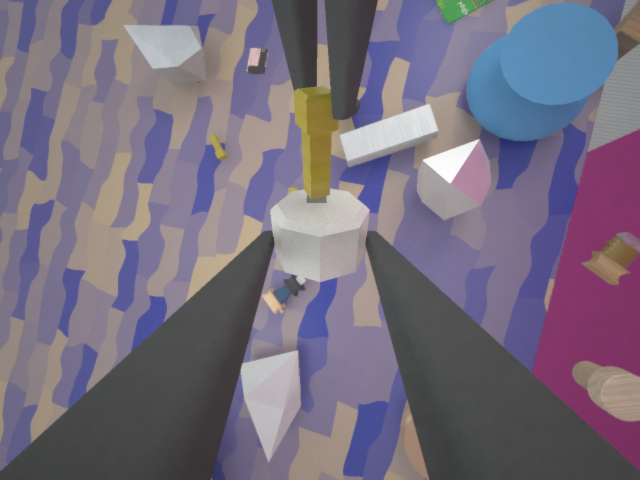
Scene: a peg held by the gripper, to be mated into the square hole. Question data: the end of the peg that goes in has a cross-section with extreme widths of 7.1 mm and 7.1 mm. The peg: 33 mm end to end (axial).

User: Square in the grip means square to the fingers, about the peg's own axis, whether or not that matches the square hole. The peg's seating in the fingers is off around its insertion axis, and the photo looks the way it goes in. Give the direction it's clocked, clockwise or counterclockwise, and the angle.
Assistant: clockwise, 15°

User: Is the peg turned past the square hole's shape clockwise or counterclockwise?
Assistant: counterclockwise

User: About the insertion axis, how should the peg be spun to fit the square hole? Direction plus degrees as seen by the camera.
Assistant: CW 24°

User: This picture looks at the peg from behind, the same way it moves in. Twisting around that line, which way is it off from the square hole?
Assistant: Counterclockwise.

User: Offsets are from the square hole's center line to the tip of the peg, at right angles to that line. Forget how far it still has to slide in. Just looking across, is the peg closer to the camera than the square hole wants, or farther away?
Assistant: closer

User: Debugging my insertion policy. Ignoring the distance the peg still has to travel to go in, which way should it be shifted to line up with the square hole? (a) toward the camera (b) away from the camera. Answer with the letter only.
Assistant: b

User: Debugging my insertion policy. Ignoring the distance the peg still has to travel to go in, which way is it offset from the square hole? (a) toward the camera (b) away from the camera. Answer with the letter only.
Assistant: a

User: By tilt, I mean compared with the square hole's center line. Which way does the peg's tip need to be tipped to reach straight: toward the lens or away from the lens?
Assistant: Toward the lens, by 8°.
